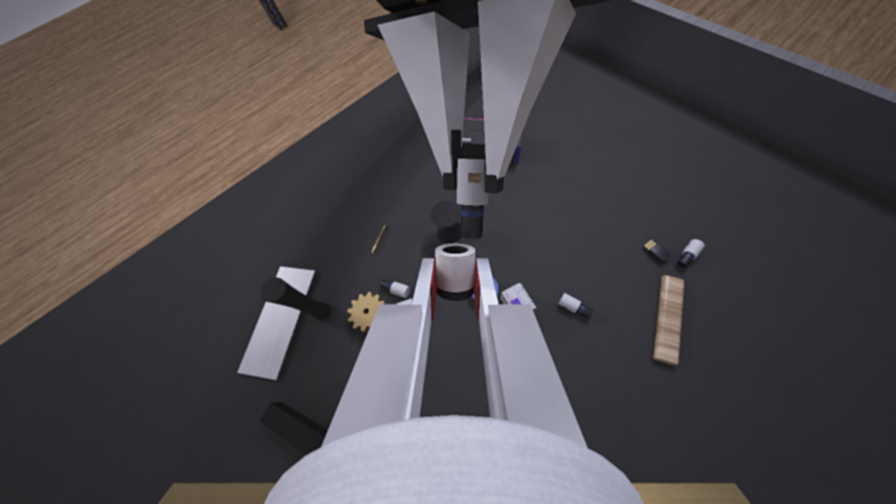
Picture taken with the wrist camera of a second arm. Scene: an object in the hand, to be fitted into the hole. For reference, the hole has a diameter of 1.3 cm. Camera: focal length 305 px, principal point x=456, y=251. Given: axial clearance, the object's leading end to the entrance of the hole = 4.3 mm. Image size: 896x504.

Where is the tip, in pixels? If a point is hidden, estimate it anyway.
x=471, y=236
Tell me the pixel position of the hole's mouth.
x=455, y=249
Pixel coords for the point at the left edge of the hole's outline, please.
x=443, y=249
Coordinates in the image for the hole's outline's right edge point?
x=467, y=249
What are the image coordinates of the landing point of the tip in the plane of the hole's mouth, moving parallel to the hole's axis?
x=471, y=243
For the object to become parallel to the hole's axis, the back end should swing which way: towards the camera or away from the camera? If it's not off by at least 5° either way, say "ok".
ok
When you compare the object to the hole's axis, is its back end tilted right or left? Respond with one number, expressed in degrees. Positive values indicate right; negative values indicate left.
1
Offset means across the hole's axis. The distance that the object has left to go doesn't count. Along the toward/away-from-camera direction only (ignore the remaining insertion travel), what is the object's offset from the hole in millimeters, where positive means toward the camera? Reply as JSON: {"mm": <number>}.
{"mm": -11.1}
